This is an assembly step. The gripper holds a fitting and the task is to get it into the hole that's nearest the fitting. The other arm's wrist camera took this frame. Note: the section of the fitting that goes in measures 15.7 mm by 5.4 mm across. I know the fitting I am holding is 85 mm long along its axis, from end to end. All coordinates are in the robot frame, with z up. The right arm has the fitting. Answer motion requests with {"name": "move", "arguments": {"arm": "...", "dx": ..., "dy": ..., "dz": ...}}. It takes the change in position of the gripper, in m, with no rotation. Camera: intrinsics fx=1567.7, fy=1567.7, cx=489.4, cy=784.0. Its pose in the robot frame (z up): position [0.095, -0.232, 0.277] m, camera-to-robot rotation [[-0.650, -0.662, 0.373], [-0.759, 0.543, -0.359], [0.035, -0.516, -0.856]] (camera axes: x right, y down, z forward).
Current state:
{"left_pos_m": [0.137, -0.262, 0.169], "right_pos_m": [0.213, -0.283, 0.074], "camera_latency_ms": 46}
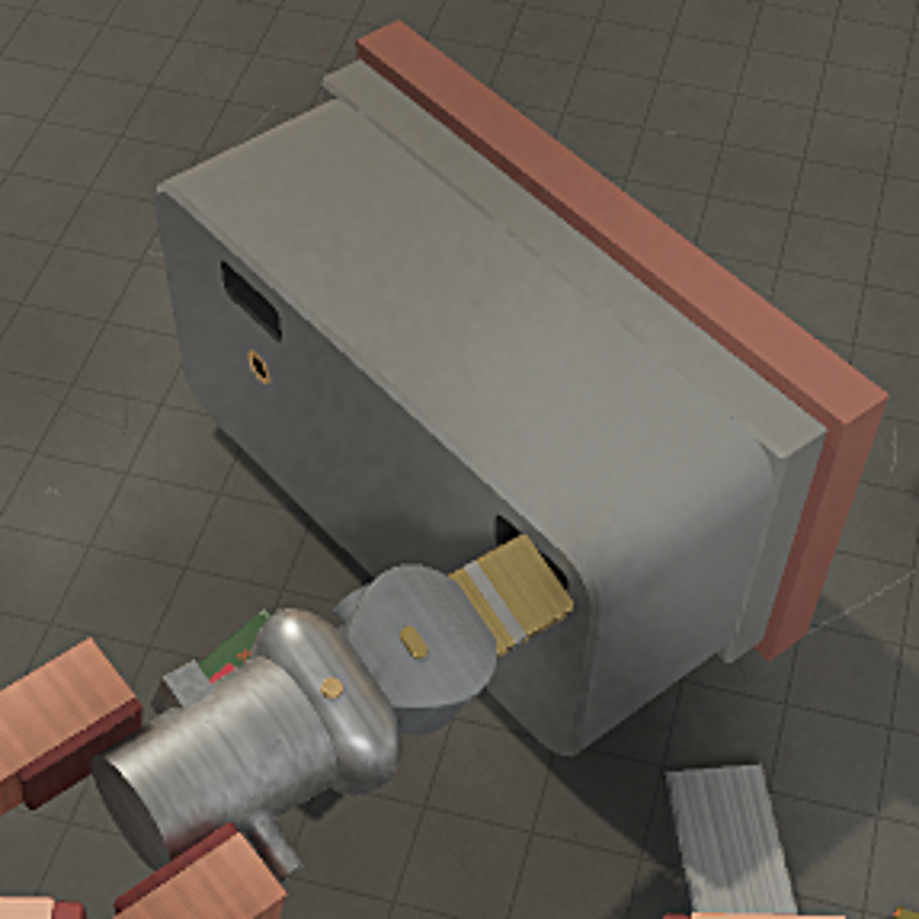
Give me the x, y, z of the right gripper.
[0.213, -0.283, 0.074]
